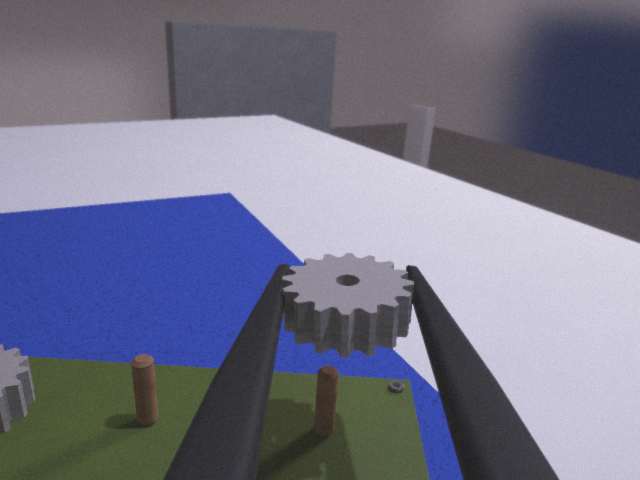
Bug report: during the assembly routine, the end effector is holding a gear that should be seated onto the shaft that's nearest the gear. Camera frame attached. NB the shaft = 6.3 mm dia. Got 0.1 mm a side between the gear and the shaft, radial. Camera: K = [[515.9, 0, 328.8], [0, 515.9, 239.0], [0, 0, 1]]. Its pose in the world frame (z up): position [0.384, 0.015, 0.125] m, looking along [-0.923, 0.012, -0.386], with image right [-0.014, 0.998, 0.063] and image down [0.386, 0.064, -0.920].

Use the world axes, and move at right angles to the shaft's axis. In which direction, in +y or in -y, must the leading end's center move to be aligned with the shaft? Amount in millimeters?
-y, 3.9 mm
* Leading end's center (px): [346, 319]
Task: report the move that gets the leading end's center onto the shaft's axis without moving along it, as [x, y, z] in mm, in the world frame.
[-1.9, -3.9, 0.0]
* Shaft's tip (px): [328, 369]
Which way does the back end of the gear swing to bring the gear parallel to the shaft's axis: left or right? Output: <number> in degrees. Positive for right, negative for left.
+3.0
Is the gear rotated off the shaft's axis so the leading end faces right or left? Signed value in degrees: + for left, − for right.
-3.0
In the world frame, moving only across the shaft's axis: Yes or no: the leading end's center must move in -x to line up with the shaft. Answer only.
Yes
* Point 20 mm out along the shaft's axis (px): [332, 311]
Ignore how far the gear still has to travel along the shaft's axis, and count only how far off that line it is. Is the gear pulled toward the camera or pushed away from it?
pulled
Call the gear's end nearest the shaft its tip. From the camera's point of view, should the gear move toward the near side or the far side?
Toward the far side.
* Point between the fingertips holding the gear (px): [347, 271]
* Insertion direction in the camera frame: [-0.06, 0.92, 0.39]
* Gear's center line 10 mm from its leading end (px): [347, 287]
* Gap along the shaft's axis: 18.7 mm
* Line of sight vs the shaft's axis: 53.2°
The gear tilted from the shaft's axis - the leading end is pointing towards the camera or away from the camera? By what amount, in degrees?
Away, 0.5°
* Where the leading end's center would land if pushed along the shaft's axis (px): [341, 374]
